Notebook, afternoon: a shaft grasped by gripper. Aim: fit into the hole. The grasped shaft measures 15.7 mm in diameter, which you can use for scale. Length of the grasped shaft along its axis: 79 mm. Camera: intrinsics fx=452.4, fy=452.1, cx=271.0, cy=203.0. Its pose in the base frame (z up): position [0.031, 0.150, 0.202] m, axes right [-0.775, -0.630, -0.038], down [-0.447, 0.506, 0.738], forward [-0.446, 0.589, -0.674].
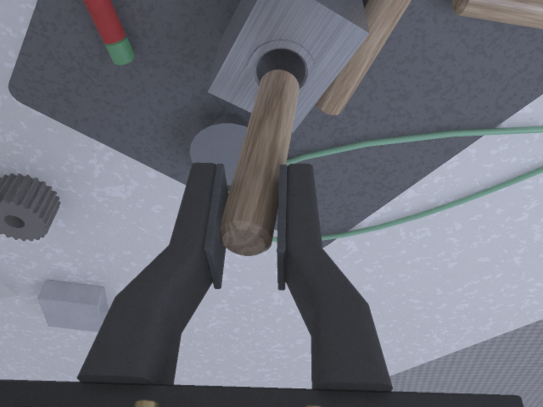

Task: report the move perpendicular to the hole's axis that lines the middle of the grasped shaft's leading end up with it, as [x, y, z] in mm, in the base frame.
[2.2, -3.1, 0.0]
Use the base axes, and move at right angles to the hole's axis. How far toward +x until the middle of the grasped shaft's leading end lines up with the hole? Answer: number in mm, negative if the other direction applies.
2.2
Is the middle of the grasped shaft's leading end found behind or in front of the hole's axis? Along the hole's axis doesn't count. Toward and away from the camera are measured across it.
behind
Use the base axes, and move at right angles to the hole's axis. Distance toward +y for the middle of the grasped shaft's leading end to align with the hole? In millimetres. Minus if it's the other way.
-3.1
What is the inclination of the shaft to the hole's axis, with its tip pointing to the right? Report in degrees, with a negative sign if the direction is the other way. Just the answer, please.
6
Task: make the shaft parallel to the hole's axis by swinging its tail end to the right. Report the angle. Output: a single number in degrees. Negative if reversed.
6
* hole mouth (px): (280, 72)
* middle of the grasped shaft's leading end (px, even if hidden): (280, 84)
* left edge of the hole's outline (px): (256, 71)
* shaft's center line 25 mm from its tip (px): (271, 124)
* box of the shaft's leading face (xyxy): [264, 71, 295, 97]
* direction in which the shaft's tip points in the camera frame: [0.14, -0.74, 0.66]
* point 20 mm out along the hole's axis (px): (279, 102)
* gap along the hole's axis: 2.6 mm
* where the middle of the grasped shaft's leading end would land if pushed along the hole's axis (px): (280, 81)
